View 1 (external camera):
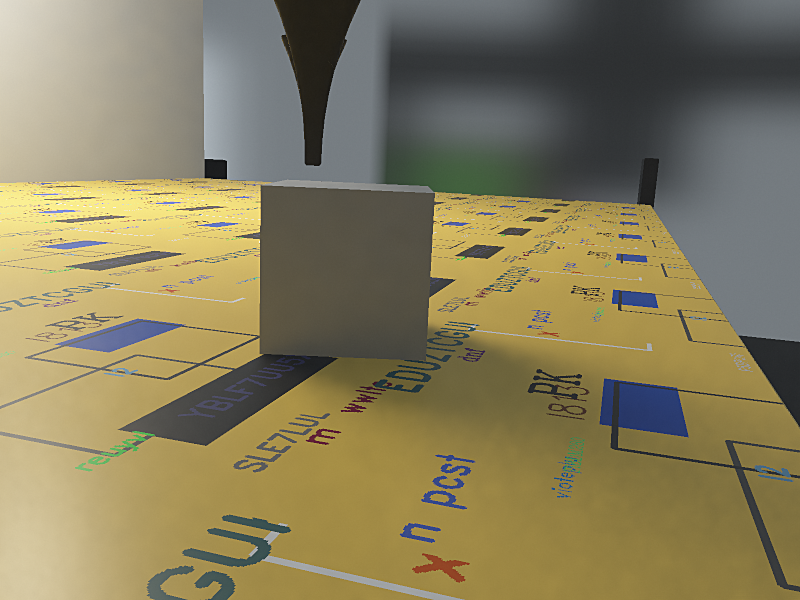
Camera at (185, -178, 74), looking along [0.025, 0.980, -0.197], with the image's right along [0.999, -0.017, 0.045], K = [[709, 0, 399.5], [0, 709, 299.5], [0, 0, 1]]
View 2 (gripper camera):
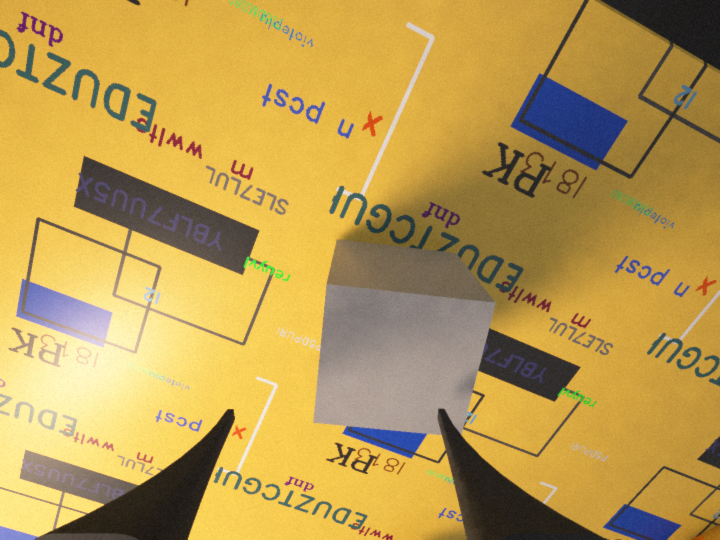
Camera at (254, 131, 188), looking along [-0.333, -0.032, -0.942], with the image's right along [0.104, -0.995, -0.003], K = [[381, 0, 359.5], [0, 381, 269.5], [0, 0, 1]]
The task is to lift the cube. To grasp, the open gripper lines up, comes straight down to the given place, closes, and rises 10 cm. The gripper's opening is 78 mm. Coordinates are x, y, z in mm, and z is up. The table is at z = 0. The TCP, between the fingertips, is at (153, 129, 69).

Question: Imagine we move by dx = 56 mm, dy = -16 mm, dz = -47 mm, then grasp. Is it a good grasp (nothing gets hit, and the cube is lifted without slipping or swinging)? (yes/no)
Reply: no
